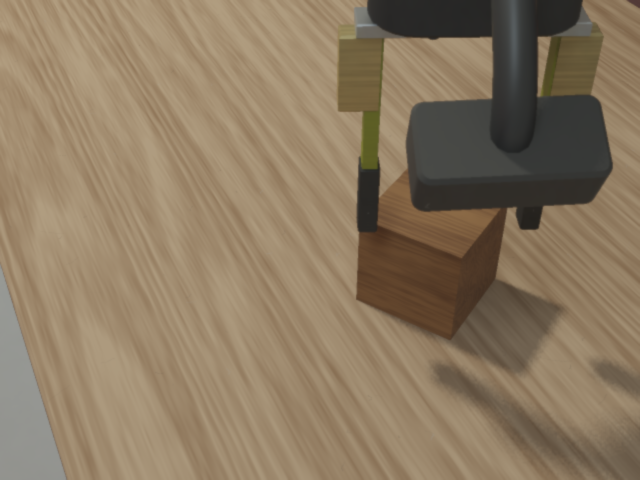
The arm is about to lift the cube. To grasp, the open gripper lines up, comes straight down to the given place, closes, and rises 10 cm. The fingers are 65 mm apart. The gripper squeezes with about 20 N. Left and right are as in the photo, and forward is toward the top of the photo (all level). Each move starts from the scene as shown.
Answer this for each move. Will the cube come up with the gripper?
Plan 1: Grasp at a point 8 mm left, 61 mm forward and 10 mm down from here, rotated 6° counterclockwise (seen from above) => No
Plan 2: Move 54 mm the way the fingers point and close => No
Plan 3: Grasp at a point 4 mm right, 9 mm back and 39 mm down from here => No
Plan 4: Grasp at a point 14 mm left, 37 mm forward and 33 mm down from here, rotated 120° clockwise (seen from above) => Yes
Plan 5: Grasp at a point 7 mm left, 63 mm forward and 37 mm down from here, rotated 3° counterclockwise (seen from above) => No
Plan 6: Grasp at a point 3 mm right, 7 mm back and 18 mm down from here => No
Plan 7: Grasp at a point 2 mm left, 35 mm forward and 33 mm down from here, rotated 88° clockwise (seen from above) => No
